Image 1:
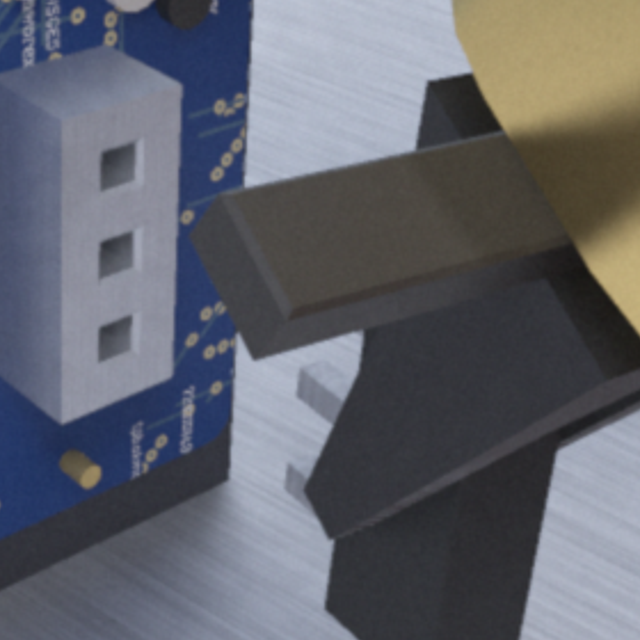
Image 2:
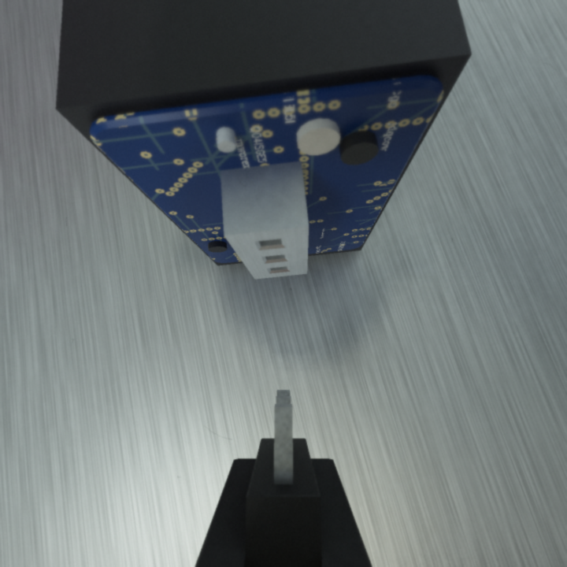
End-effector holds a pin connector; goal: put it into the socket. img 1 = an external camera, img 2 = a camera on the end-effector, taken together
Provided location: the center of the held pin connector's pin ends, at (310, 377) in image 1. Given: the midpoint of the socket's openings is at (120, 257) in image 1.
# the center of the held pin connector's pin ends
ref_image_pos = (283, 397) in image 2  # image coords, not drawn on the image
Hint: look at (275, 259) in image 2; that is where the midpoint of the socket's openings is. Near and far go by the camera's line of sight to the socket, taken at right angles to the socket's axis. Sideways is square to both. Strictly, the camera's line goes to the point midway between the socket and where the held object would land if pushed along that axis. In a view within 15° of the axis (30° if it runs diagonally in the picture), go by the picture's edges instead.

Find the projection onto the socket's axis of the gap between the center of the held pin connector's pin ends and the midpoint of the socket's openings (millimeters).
35.0

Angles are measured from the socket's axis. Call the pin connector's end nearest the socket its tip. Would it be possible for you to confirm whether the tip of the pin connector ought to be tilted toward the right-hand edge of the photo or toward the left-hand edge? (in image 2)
It ought to be tilted toward the left-hand edge.

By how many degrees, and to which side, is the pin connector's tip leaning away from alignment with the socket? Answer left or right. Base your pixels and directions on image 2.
5 degrees, right

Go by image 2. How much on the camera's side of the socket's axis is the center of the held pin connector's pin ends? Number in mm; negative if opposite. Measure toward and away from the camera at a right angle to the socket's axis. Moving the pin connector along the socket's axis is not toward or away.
1.4

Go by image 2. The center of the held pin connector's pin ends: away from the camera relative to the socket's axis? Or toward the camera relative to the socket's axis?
toward

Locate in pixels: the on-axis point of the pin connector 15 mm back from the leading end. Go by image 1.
(400, 447)

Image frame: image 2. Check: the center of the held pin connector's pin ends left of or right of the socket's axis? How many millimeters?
1.0 mm left

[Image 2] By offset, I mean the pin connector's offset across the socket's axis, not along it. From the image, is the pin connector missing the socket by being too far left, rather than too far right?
Yes

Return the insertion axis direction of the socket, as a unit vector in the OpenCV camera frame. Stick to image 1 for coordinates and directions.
[-0.66, -0.36, 0.67]

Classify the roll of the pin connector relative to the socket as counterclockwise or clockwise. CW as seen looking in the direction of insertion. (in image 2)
clockwise

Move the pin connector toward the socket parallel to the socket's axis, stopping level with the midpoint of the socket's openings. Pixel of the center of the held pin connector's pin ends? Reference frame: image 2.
(271, 258)

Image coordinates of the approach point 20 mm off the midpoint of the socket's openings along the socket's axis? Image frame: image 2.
(282, 334)

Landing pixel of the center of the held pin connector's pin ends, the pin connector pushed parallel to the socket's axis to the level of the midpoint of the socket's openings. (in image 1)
(114, 249)

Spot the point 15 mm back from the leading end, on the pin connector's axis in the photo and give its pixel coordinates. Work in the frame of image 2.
(283, 465)

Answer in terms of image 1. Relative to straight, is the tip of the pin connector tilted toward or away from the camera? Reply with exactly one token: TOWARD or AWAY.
AWAY

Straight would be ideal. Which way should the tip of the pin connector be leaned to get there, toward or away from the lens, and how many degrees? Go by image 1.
Toward the lens, 4°
